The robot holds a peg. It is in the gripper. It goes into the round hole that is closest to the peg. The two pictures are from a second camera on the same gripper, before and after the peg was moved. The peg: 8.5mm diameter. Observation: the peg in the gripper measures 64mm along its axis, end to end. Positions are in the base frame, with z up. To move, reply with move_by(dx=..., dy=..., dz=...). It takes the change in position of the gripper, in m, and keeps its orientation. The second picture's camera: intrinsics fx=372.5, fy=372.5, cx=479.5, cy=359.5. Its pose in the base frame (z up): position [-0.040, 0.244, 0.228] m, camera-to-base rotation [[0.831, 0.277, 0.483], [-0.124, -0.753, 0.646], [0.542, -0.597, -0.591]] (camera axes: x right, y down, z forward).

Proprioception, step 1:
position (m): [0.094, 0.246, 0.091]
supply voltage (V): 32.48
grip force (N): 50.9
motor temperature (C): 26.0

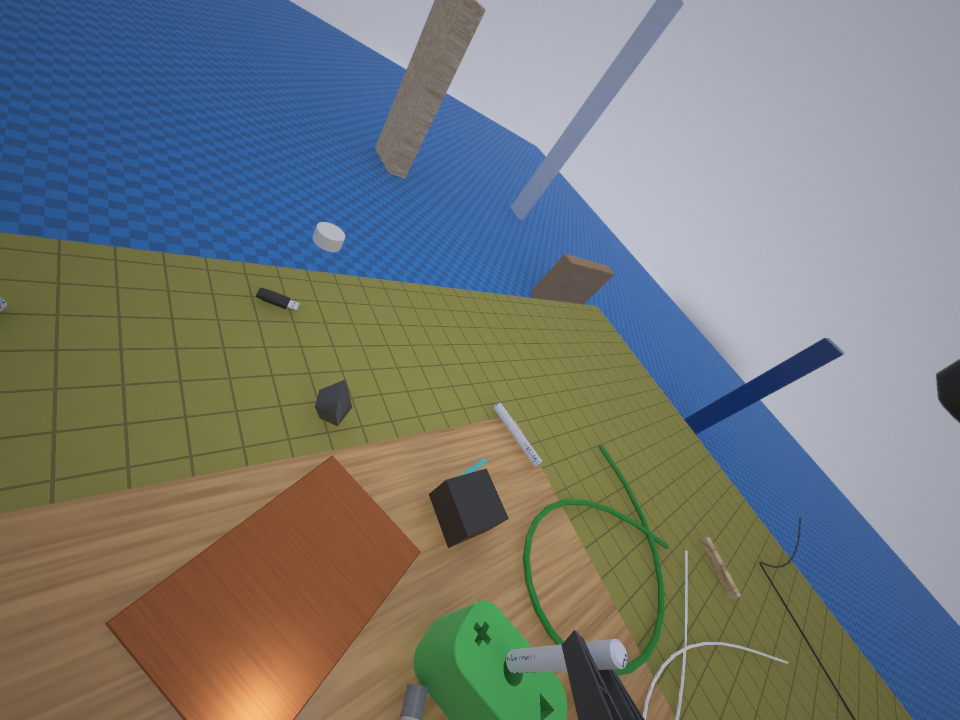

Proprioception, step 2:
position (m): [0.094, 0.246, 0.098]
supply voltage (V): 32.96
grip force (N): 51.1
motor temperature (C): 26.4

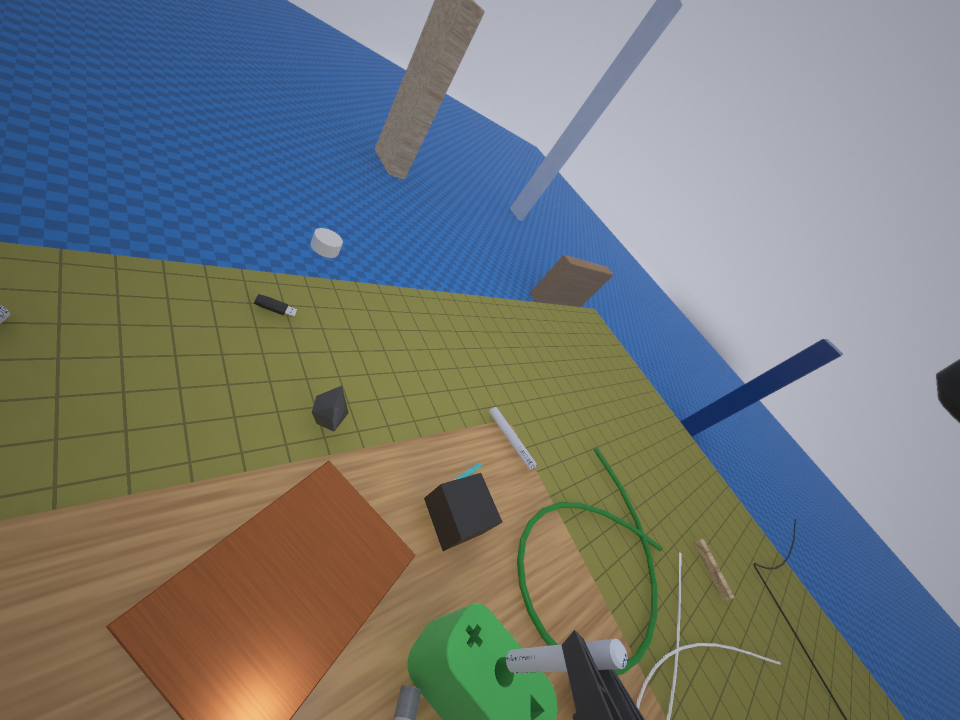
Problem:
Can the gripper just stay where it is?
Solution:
move_by(dx=0.000, dy=0.000, dz=0.000)

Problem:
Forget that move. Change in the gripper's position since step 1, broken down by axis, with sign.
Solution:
[0.000, 0.000, 0.007]
